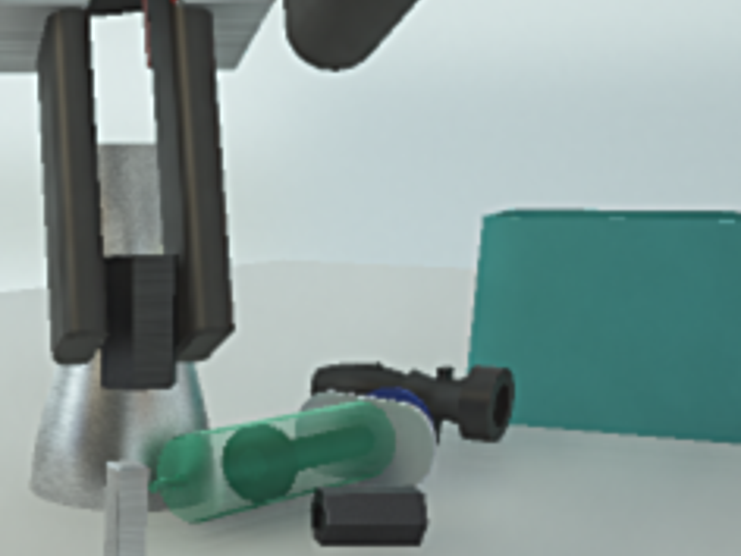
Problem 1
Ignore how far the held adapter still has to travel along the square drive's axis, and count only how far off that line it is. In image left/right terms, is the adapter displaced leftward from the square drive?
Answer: No
